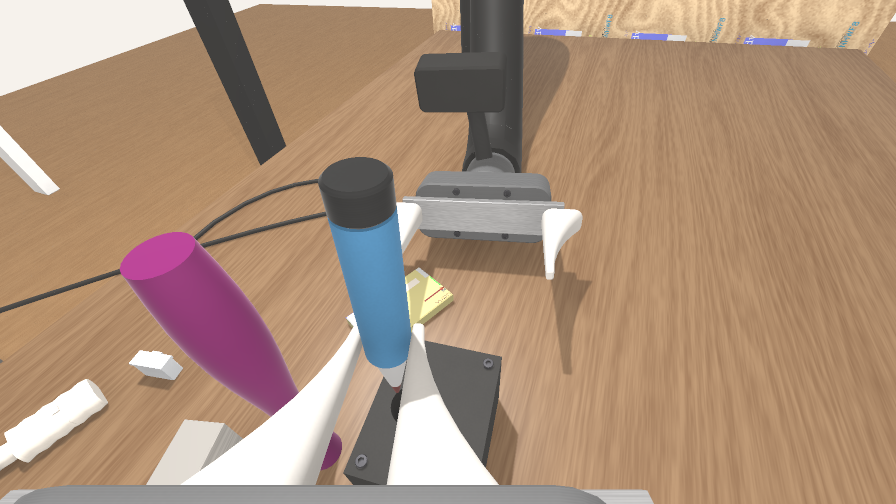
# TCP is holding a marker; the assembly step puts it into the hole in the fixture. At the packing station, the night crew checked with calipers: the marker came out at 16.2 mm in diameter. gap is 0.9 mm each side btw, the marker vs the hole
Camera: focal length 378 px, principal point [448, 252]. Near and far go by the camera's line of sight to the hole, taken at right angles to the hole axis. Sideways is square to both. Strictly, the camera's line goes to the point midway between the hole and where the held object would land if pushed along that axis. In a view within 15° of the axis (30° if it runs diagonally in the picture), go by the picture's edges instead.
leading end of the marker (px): [397, 391]
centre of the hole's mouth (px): [411, 405]
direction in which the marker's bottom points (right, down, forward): [0.00, 0.73, 0.68]
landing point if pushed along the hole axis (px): [403, 410]

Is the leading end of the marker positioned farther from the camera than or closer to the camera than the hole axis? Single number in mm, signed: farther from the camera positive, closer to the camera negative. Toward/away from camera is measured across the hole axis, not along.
-1

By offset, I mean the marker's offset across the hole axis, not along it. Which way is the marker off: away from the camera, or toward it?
toward

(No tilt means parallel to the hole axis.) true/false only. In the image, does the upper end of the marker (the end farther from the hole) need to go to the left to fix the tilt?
true

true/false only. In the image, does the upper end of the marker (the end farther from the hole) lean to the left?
false
